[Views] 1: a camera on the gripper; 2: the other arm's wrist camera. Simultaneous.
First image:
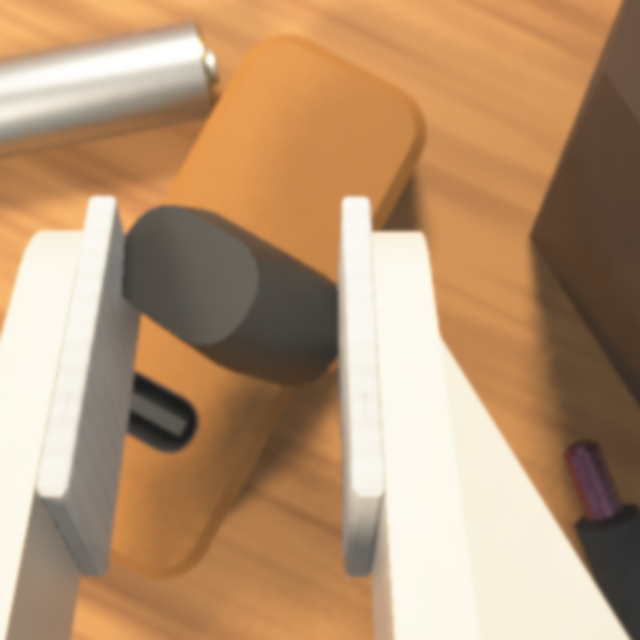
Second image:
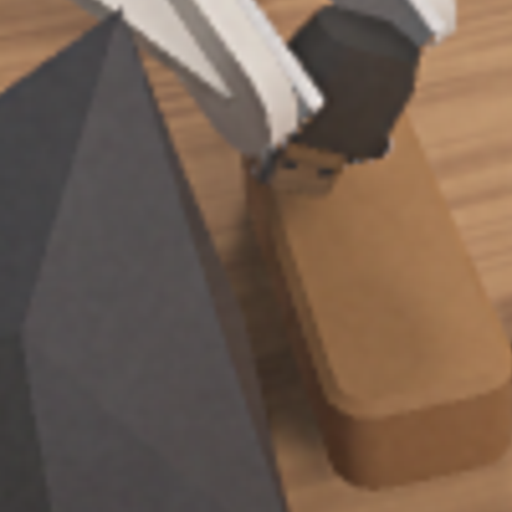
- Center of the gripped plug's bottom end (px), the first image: [309, 328]
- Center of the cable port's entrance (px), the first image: [147, 410]
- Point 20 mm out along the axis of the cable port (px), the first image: [116, 433]
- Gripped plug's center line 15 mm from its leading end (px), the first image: [247, 300]
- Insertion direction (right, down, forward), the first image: [0.00, 0.06, 1.00]
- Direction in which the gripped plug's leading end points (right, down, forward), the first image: [0.42, 0.27, 0.87]
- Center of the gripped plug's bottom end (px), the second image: [289, 178]
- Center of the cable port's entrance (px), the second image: [347, 148]
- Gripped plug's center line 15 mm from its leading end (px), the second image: [332, 100]
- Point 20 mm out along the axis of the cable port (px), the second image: [342, 51]
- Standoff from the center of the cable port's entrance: 14 mm
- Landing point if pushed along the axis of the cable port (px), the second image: [295, 248]
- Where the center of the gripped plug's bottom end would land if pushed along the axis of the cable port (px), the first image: [308, 324]

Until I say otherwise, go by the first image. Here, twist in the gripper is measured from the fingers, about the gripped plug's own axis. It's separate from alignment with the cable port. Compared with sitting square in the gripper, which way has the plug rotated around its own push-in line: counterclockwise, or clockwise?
It has rotated clockwise, by 33 degrees.

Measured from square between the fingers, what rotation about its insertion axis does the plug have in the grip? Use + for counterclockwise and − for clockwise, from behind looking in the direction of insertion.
-33°

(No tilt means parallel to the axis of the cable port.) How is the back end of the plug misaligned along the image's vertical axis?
Tilted up

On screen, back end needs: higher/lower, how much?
Lower, 12°

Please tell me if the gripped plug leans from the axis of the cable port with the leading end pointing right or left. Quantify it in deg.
25° right

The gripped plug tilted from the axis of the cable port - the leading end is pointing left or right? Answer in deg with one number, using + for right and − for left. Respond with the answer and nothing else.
25

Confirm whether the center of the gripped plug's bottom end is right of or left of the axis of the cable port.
Right

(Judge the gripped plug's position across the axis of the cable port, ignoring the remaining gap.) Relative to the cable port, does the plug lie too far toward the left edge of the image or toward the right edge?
It lies too far toward the right edge.

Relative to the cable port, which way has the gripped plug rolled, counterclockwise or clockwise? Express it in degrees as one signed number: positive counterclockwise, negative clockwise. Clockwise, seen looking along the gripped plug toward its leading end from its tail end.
-2

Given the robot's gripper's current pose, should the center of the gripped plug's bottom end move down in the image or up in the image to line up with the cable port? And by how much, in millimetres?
11 mm down
